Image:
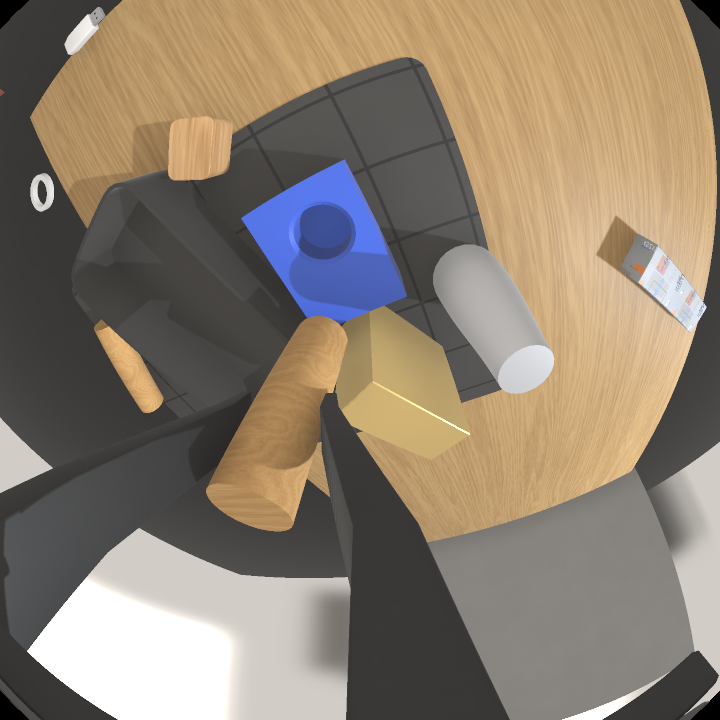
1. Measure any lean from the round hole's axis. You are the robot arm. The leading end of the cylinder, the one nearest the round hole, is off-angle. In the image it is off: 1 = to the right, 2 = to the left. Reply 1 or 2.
1

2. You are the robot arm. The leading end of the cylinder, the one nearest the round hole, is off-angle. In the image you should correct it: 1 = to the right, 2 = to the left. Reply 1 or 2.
2

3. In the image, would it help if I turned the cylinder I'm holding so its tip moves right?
No

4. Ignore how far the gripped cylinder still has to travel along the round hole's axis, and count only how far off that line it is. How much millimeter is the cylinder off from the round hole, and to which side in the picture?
12.7 mm to the right

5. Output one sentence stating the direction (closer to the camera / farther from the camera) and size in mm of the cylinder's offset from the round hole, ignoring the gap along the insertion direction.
The cylinder is 48.6 mm farther from the camera.

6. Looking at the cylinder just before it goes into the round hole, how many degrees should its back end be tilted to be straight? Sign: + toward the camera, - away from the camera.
-2°
